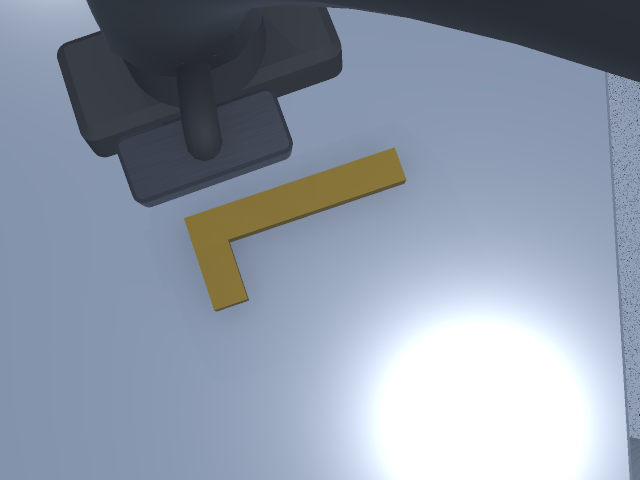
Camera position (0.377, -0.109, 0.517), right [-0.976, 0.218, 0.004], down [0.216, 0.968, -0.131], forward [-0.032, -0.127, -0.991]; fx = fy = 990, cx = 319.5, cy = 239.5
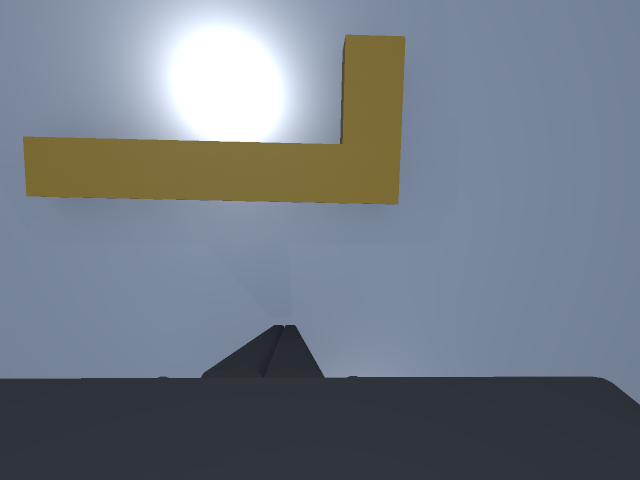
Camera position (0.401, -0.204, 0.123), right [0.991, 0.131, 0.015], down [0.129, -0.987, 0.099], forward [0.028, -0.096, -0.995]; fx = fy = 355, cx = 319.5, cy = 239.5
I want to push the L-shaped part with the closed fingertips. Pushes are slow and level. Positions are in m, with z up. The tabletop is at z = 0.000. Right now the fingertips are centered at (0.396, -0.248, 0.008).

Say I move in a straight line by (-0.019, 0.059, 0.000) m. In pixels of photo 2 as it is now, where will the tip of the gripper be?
(247, 151)

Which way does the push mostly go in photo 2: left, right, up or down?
up

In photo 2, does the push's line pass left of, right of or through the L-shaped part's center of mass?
Through it

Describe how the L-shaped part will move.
It slides along with almost no turn.
